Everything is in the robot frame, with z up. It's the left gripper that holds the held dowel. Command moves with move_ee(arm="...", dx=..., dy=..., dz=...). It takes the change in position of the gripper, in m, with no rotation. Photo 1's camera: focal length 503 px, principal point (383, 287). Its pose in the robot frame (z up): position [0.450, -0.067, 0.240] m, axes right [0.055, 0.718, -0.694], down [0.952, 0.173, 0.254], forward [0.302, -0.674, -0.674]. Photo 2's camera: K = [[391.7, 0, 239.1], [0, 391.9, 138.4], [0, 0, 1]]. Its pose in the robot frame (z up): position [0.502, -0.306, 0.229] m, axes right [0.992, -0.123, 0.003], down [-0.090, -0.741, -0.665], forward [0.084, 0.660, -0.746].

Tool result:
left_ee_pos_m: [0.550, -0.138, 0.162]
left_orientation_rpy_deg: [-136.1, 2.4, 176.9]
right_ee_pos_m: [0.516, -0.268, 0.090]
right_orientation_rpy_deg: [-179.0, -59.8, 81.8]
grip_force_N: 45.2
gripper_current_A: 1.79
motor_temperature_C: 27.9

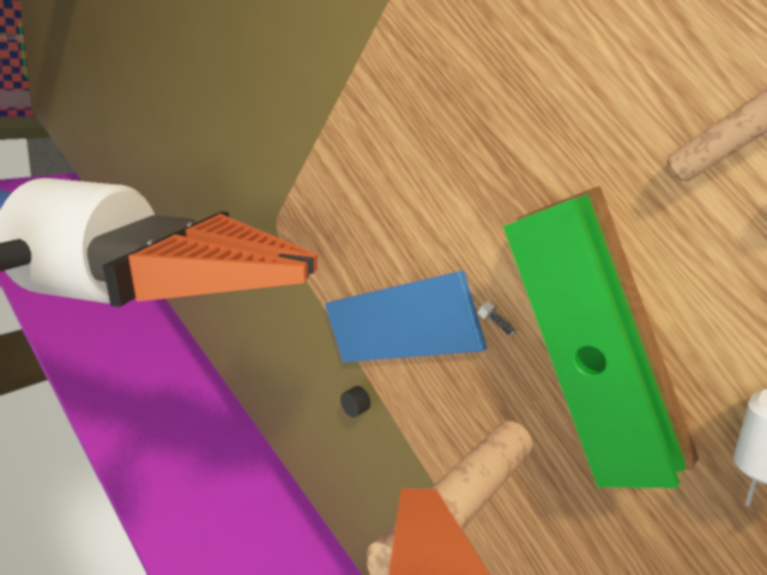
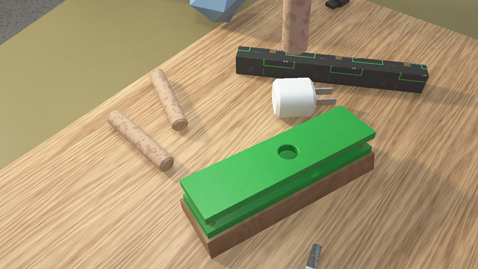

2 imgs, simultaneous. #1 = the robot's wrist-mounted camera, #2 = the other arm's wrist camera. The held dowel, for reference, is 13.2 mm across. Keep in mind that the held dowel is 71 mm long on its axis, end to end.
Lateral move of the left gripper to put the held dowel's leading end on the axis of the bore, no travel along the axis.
move_ee(arm="left", dx=0.000, dy=0.000, dz=0.000)
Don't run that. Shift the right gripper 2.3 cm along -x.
move_ee(arm="right", dx=-0.023, dy=0.000, dz=0.000)
